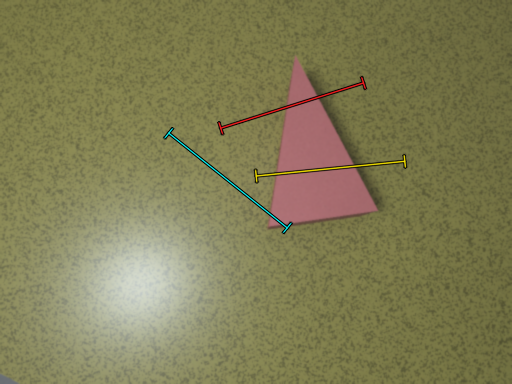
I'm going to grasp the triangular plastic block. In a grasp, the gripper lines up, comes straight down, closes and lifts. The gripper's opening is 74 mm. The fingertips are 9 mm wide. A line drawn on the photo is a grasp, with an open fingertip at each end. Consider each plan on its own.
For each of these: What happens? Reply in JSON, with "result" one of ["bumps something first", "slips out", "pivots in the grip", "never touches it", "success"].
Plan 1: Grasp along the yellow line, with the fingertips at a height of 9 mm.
{"result": "success"}
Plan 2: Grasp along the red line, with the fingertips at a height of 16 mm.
{"result": "success"}
